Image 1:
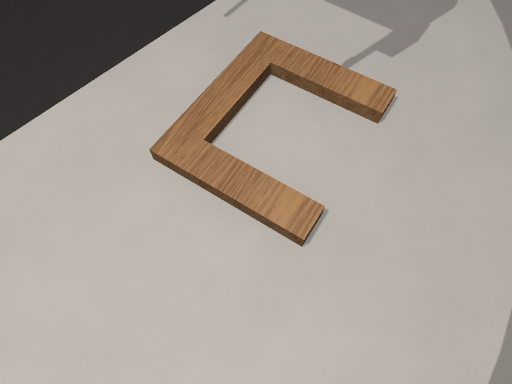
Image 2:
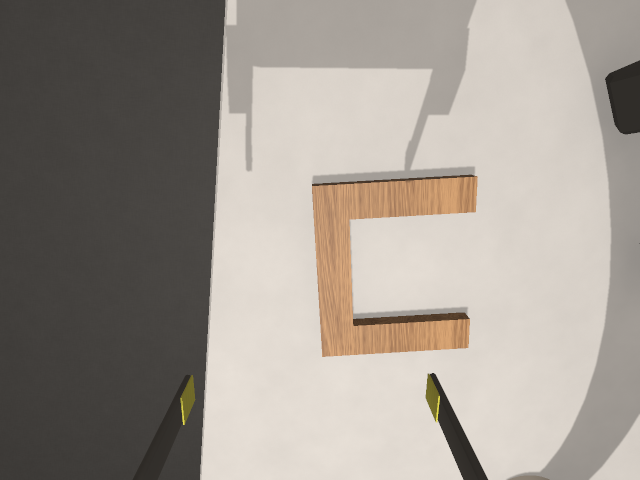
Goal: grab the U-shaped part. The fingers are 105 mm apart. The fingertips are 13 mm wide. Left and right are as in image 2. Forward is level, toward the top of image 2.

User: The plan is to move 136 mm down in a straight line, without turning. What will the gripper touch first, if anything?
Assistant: Nothing
